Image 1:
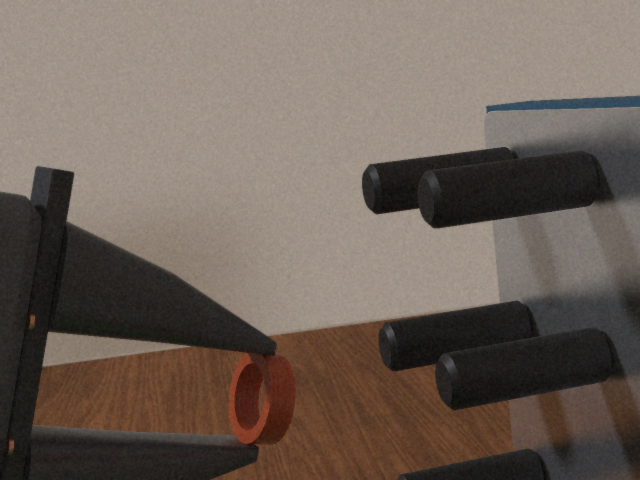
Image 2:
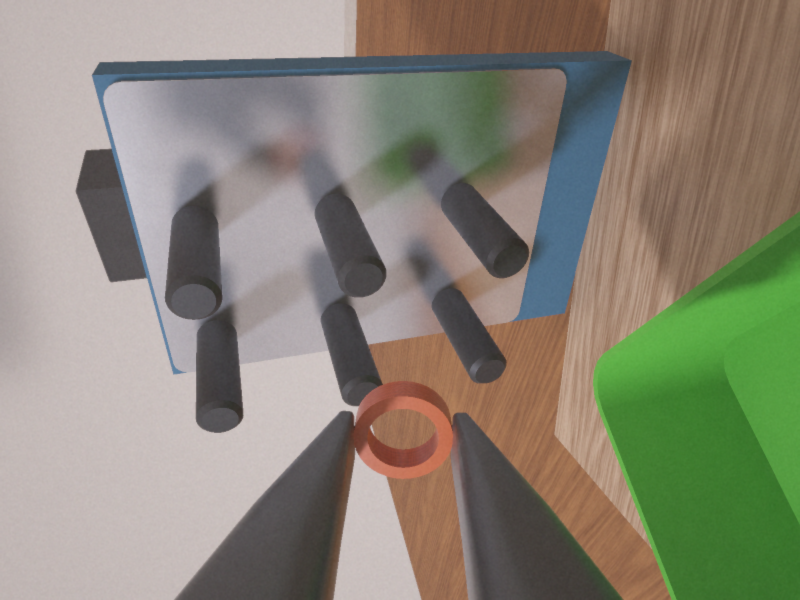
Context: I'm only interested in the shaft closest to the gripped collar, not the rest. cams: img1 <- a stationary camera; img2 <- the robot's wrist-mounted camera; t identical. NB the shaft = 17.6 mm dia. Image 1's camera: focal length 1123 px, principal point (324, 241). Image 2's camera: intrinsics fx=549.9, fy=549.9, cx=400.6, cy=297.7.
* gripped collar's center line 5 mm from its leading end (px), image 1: (259, 397)
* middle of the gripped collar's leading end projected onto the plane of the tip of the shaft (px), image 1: (421, 371)
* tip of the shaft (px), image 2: (363, 280)
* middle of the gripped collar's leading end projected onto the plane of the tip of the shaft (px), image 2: (365, 322)
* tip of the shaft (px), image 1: (443, 382)
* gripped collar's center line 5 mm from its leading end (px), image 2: (403, 431)
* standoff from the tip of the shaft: 48.9 mm
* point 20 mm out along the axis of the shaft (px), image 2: (378, 314)
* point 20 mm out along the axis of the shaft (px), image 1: (381, 394)

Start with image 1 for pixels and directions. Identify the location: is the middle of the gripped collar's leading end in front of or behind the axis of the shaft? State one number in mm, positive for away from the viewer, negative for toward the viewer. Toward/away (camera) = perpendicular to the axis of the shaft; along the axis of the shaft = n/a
18.5
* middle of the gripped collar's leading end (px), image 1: (273, 398)
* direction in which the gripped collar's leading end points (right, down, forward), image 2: [0.01, -0.38, 0.92]

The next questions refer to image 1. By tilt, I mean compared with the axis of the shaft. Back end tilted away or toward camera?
toward
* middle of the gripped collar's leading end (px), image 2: (403, 421)
